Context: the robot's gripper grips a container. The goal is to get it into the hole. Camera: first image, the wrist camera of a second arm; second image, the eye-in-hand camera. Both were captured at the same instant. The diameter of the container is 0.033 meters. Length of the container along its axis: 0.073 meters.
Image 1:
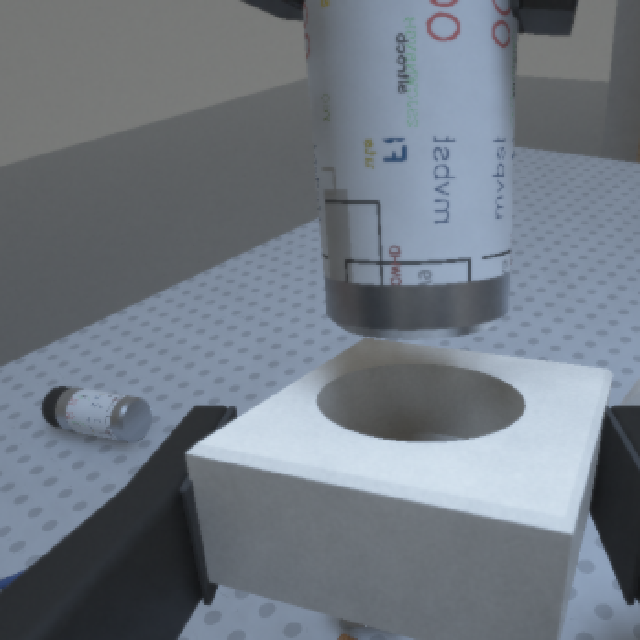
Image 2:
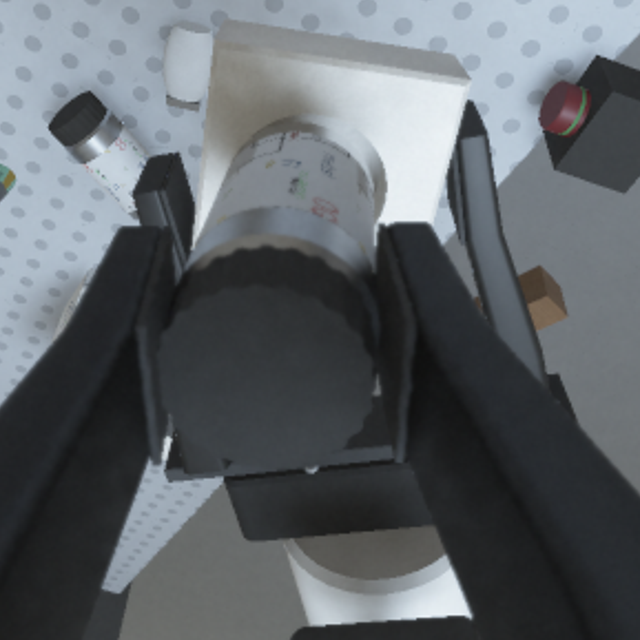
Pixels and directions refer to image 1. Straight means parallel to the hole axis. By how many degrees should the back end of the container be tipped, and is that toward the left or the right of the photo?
3°, toward the right.
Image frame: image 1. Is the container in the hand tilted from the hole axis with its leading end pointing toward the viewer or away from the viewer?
Toward
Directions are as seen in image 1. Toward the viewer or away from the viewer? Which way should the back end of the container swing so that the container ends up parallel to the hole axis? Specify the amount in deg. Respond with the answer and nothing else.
Toward, 2 degrees
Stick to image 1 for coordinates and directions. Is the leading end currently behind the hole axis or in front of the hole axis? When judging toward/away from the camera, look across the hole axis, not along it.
Behind
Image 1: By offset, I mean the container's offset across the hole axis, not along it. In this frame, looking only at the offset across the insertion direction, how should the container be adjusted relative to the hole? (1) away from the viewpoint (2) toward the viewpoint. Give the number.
2
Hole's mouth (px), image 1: (421, 397)
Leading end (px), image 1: (418, 320)
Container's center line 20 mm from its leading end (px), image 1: (415, 204)
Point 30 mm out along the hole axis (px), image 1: (425, 227)
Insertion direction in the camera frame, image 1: [-0.02, 0.91, 0.42]
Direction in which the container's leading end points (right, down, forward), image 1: [0.02, 0.92, 0.38]
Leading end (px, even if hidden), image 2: (299, 190)
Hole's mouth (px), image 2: (308, 190)
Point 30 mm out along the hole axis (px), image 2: (307, 247)
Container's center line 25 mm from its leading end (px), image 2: (290, 238)
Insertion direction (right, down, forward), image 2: [0.05, -0.47, 0.88]
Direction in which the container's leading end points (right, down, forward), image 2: [0.10, -0.44, 0.89]
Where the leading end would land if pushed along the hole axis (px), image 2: (300, 169)
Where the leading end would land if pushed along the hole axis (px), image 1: (416, 386)
